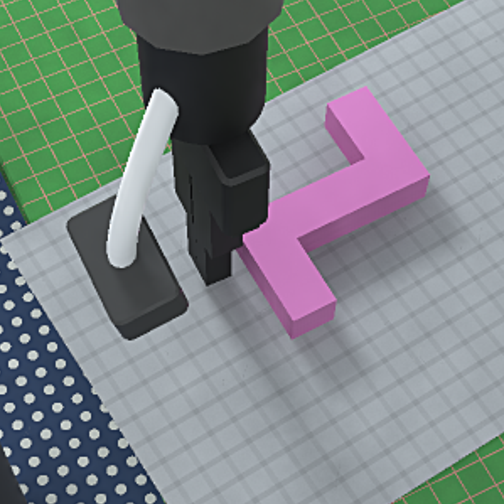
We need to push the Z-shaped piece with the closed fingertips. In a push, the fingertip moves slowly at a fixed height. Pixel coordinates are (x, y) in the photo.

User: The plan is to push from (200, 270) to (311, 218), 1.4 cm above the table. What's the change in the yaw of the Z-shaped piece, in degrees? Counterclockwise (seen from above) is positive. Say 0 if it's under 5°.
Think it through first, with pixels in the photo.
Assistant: In the photo, it goes mostly right.
The center of mass is at (330, 208).
The push's line passes through the center of mass.
Pushing right, through the center of mass, slides it with almost no turn.
Answer: 0
